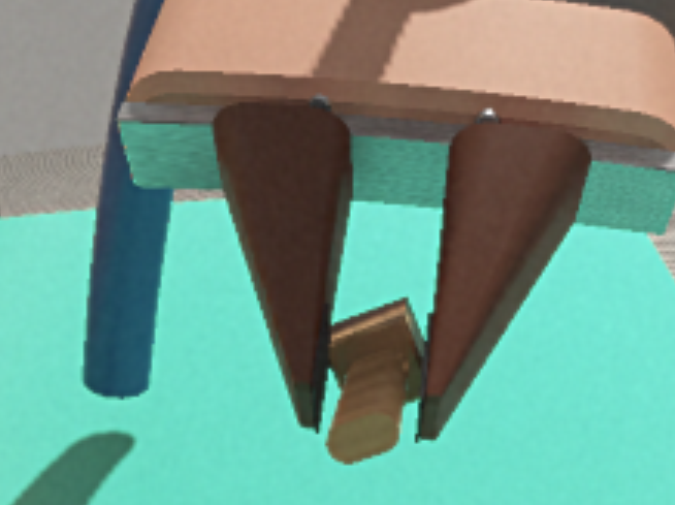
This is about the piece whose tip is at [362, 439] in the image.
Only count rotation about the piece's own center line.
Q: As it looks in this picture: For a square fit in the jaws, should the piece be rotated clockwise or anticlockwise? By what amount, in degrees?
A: Clockwise, 26°
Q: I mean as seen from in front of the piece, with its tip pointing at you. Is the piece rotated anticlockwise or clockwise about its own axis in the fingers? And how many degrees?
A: Anticlockwise, 26°
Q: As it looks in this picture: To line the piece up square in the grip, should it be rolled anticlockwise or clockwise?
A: Clockwise
